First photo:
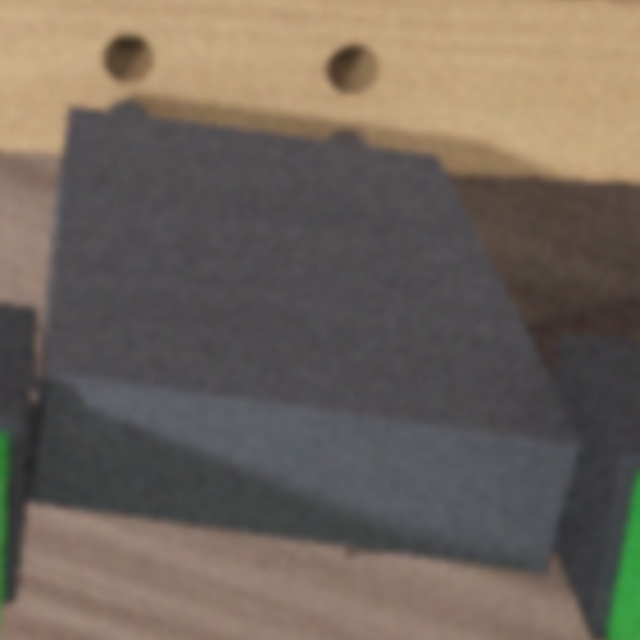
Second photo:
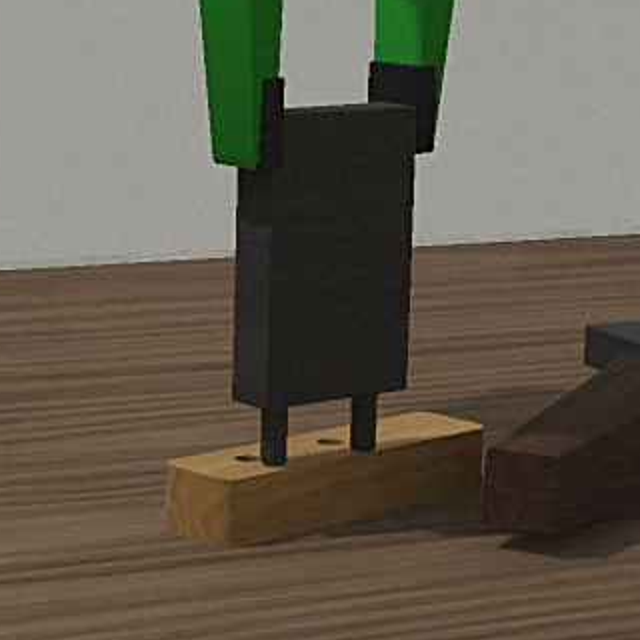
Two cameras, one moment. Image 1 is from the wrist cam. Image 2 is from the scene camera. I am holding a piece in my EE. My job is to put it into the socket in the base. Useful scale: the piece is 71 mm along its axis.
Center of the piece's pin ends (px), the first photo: x=235, y=135
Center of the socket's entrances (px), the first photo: x=240, y=64
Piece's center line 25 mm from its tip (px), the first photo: x=252, y=224
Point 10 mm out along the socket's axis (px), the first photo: x=246, y=93
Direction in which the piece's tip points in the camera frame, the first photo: [0.05, -0.36, 0.93]
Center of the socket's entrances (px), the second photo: x=290, y=450
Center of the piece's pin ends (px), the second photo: x=318, y=456
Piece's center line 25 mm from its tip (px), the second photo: x=322, y=336
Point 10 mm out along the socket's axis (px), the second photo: x=291, y=403
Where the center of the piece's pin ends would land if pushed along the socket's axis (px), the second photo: x=318, y=457
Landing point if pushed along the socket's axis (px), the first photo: x=235, y=135
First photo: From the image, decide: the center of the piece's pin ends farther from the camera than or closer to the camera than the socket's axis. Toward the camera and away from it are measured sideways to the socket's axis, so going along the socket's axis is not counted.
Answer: Farther
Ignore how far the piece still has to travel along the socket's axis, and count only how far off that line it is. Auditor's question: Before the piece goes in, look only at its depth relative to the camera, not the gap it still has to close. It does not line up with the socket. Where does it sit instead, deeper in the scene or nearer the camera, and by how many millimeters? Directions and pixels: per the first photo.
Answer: Deeper in the scene, 7.9 mm
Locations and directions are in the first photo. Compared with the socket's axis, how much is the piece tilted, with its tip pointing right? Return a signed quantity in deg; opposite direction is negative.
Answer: 0
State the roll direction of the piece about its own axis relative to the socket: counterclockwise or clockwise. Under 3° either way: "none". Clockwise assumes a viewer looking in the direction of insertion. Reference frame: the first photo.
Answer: Clockwise
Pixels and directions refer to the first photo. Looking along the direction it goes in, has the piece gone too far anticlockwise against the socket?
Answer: No
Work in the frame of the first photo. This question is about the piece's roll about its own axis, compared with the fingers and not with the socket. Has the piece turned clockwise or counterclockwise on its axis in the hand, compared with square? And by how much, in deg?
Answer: 5° clockwise
